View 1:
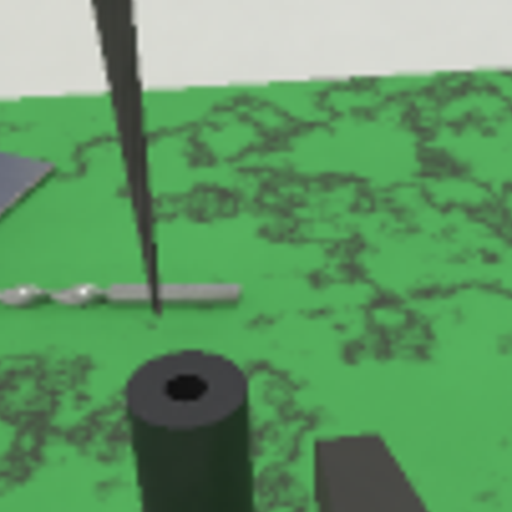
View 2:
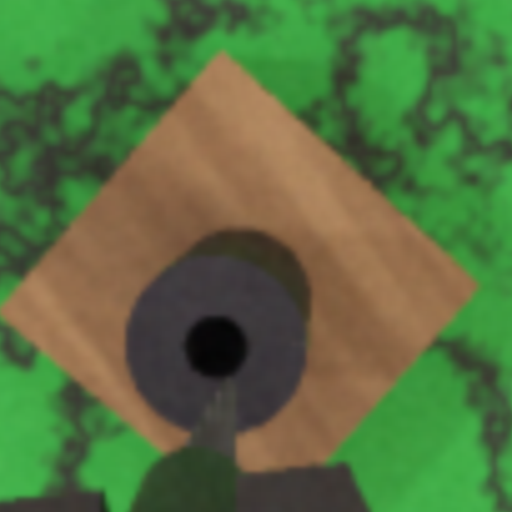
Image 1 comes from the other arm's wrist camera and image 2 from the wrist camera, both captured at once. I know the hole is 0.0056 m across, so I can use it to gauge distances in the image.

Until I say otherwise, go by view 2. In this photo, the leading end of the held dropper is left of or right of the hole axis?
right
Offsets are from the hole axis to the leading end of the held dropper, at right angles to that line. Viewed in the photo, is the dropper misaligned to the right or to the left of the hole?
Right
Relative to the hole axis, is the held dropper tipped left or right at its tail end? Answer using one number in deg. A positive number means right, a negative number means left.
0
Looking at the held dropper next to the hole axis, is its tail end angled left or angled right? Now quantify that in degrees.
0°
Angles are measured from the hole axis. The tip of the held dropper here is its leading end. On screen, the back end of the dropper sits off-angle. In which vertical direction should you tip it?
Up
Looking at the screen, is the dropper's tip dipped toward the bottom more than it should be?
No
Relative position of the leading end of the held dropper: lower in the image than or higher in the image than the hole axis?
lower
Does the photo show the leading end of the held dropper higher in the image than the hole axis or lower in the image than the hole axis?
lower
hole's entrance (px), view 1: (185, 387)
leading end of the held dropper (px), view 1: (158, 314)
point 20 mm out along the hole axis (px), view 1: (171, 253)
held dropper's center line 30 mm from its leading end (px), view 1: (123, 74)
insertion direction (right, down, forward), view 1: [0.02, 0.69, 0.72]
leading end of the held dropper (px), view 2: (228, 385)
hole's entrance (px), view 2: (216, 347)
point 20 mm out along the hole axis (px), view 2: (203, 371)
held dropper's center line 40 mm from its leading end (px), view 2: (203, 476)
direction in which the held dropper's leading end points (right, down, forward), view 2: [-0.11, -0.26, 0.96]
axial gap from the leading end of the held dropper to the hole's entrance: 11.0 mm
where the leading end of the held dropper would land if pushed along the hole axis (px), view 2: (234, 371)
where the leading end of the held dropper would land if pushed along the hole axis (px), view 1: (166, 385)
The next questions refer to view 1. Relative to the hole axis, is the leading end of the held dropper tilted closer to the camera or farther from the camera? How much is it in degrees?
closer, 2°
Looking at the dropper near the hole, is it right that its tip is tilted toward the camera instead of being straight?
Yes
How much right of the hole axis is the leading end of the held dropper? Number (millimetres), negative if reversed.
-2.4
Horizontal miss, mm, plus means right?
-2.4 mm
